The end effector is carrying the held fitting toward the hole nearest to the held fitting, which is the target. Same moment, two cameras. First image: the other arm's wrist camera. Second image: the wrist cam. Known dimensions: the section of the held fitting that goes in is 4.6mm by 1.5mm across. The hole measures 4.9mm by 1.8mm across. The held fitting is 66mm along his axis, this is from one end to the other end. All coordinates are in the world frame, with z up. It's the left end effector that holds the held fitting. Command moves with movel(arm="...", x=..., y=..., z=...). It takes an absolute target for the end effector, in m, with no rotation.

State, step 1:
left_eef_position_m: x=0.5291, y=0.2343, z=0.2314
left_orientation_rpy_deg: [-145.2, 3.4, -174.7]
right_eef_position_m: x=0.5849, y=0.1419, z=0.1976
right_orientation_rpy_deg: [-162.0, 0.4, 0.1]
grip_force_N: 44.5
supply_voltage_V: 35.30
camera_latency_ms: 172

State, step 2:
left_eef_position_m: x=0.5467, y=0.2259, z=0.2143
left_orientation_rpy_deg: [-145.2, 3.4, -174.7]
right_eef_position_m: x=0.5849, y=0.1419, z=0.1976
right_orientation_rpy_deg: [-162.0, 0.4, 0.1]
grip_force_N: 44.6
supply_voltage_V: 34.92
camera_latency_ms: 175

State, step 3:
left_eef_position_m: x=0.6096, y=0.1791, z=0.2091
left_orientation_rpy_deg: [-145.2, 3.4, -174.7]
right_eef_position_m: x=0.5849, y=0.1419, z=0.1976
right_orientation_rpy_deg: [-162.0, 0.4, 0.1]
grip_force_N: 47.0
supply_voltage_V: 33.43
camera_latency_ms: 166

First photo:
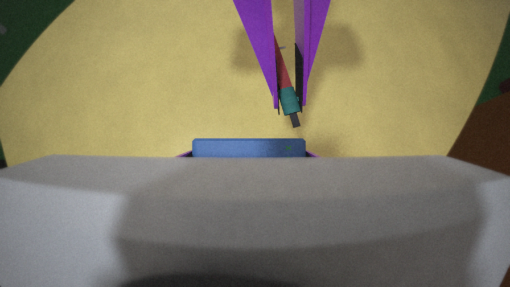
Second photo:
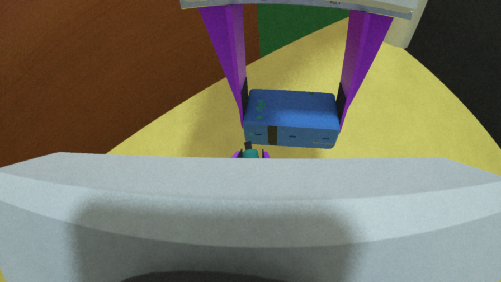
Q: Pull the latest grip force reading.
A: 47.0 N
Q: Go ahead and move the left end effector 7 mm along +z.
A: movel(arm="left", x=0.6096, y=0.1791, z=0.2161)
